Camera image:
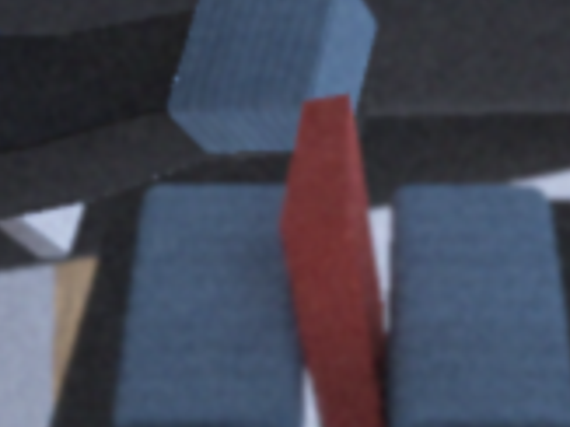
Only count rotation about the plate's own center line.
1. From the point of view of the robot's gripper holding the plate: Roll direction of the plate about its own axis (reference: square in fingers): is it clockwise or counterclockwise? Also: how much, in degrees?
Counterclockwise, 9.6°

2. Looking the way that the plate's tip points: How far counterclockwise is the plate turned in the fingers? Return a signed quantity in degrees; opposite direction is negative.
9.6

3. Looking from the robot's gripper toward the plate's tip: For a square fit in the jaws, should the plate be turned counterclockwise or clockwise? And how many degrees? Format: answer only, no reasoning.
Clockwise, 9.6°

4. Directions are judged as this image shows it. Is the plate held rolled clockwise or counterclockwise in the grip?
Counterclockwise
